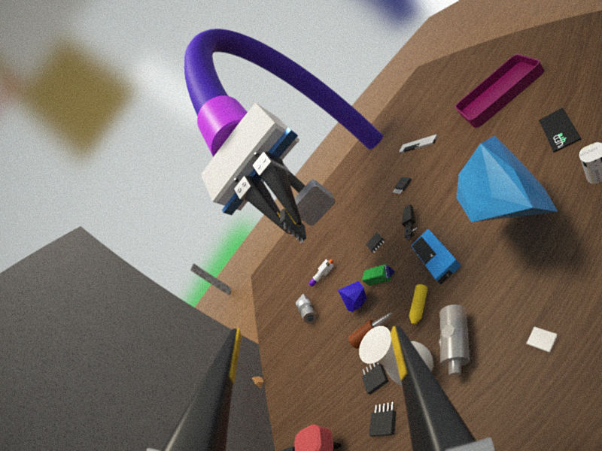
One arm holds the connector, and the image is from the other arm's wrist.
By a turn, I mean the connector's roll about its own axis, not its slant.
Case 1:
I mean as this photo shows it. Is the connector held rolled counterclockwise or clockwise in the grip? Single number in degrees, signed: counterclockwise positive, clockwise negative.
-6
